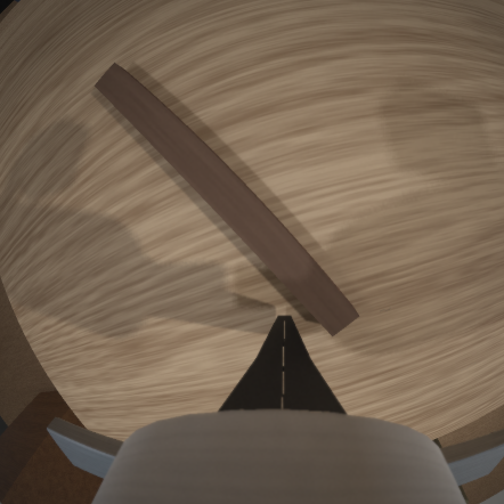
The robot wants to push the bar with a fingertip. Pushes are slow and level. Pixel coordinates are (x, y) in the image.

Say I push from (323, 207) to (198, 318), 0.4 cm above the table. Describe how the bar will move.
It slides, and turns clockwise by about 35° (seen from above).
